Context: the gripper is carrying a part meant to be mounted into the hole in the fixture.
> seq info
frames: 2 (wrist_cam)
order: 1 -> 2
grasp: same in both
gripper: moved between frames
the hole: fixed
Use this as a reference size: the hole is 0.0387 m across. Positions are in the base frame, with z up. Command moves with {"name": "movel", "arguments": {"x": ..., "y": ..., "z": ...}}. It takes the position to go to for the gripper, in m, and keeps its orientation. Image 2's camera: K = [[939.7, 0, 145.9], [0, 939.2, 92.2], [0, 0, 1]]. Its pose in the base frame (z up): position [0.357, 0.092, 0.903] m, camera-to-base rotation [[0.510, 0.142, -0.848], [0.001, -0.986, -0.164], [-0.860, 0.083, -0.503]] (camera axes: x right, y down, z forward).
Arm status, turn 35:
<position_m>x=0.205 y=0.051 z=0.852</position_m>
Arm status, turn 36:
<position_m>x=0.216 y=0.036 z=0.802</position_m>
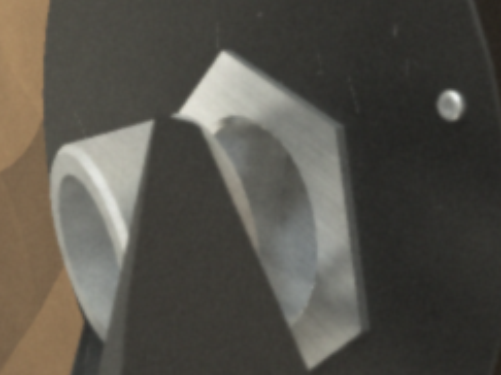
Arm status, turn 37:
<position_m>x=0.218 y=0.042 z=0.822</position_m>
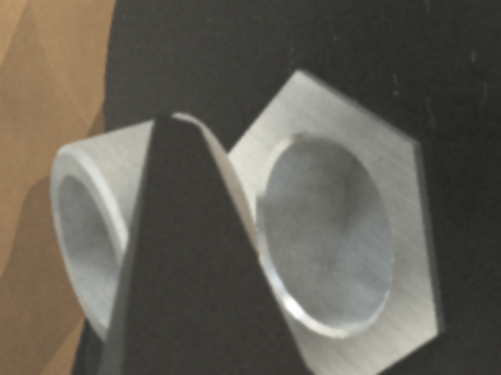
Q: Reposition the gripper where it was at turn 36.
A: {"name": "movel", "arguments": {"x": 0.216, "y": 0.036, "z": 0.802}}
